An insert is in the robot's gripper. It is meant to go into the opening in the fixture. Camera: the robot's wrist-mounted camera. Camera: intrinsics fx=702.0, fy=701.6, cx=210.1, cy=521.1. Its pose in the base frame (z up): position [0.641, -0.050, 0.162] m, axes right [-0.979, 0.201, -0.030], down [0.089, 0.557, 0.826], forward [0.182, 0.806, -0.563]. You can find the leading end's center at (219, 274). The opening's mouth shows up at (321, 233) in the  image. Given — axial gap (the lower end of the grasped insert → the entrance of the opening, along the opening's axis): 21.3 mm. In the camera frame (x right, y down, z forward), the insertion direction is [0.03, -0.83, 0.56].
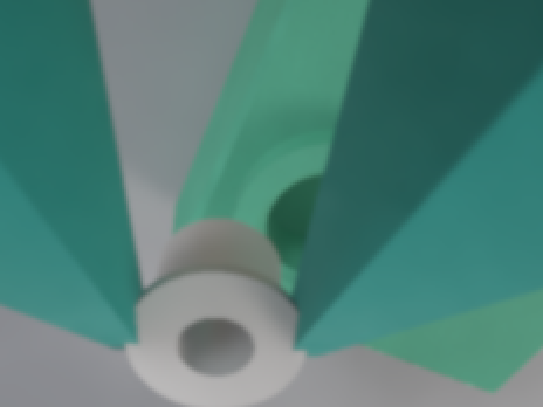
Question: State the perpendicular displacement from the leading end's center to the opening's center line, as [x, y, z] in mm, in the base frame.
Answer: [-18.6, 9.5, 0.0]
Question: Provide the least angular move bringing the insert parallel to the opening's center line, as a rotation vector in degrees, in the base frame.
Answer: [1, -1, 0]
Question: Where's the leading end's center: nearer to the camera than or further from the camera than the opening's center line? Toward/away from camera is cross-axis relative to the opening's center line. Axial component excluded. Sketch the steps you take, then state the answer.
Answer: Leading end at (219, 274), opening at (321, 233)
Gap along the axis ≈ 21.3 mm
Pushed straight in, it lands at (221, 205)
Its miss has a component of 34.9 px nearer to the camera
Scale that way ≈ 4.62 px/mm
Offset = 34.9 / 4.62 = 7.6 mm
Answer: Nearer
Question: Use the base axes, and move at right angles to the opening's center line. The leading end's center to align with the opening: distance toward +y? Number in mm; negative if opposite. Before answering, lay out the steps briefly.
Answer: Move to the right ≈ 19.4 mm, along [-1.00, 0.10, 0.00]
Move further from the camera ≈ 7.6 mm, along [0.10, 1.00, 0.00]
y: 19.4 × 0.1 + 7.6 × 1.0 = 9.5 mm
Answer: 9.5
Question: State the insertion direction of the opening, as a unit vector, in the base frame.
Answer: [0.00, 0.00, -1.00]
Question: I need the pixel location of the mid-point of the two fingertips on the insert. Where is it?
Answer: (216, 330)
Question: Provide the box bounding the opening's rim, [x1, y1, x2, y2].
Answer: [265, 179, 377, 280]
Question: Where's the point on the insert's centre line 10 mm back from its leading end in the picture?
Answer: (217, 311)
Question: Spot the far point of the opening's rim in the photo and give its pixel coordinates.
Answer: (319, 279)
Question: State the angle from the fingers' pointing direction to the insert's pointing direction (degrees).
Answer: 58°
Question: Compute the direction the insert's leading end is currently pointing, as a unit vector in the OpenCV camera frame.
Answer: [0.04, -0.84, 0.54]
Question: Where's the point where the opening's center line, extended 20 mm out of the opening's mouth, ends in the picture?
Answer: (327, 297)
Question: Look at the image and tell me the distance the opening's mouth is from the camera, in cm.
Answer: 15.5 cm
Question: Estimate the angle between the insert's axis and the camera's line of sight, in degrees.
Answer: 38°
